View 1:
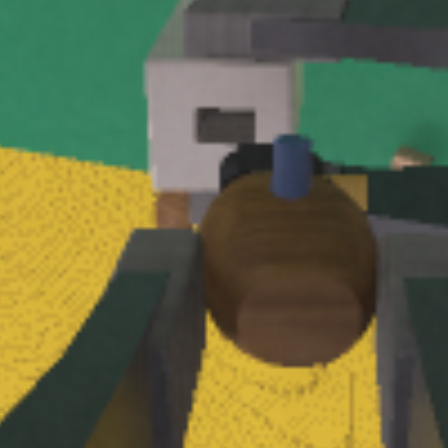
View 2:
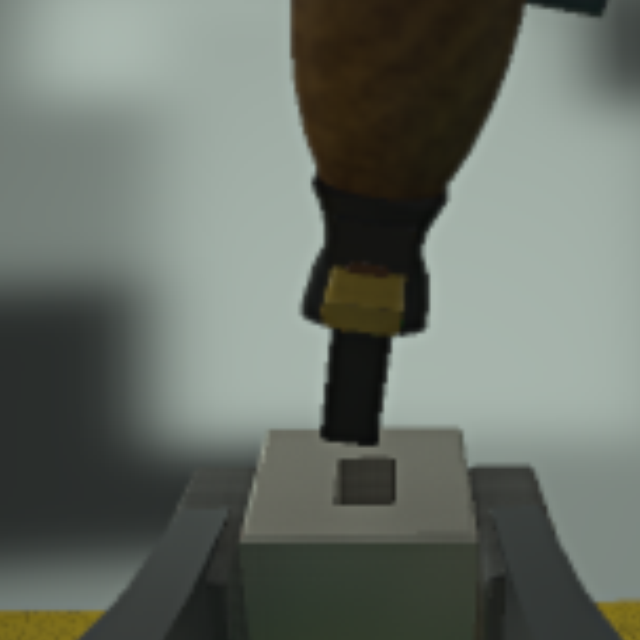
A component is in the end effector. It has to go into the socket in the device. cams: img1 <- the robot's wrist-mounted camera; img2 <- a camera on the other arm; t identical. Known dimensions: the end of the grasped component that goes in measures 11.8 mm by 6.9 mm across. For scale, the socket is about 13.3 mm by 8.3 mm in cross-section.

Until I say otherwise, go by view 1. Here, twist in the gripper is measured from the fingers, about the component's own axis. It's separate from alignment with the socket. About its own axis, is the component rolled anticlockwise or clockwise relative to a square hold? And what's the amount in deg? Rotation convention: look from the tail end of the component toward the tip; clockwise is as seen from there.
2° clockwise
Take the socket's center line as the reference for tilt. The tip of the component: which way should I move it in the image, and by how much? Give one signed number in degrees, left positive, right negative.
-5°
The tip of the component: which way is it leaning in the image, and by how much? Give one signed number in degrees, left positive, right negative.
5°
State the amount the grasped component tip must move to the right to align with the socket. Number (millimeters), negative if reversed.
-9.9
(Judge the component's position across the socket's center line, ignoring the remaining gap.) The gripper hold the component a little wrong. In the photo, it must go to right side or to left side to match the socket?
Left side
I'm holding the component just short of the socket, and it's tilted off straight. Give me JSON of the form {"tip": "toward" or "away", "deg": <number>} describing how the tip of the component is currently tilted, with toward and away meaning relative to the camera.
{"tip": "away", "deg": 9}
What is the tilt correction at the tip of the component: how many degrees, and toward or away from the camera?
9° toward the camera
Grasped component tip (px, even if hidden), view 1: (266, 159)
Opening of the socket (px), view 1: (225, 126)
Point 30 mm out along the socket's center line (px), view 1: (208, 186)
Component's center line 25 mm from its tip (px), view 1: (274, 199)
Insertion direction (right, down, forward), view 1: [-0.02, -0.47, 0.88]
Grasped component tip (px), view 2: (352, 418)
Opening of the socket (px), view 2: (365, 480)
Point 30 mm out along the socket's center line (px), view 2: (361, 272)
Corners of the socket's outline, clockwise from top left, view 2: (337, 458), (395, 457), (395, 505), (333, 505)
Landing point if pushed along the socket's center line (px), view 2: (355, 518)
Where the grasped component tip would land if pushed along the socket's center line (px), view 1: (271, 132)
